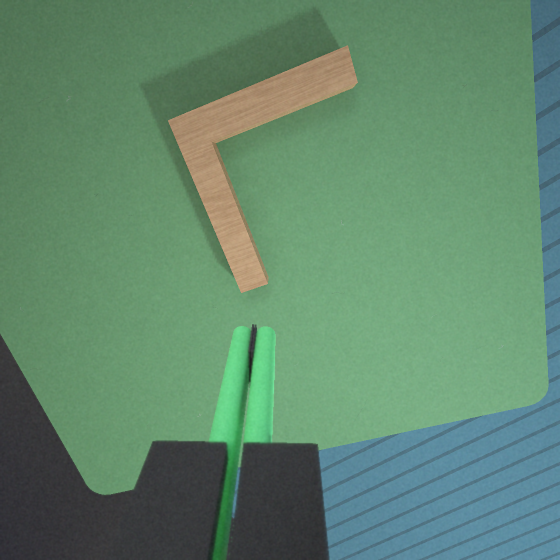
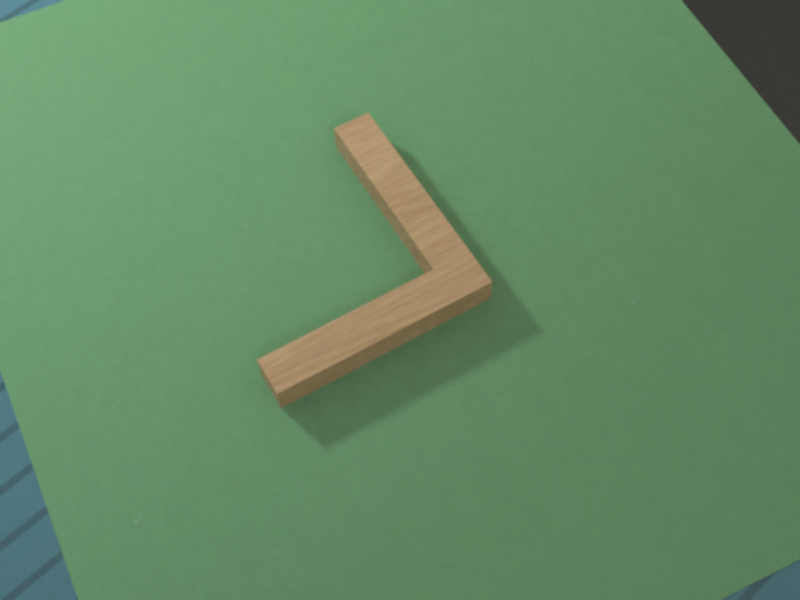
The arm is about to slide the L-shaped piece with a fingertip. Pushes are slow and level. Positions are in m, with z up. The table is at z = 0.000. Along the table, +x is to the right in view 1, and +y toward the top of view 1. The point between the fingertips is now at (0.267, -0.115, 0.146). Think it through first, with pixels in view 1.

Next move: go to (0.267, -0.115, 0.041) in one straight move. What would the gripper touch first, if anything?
Path of the gripper's tip: (254, 341) to (266, 268)
Height above the table: 0.146 m to 0.041 m
Nothing is in the way.
Answer: Nothing
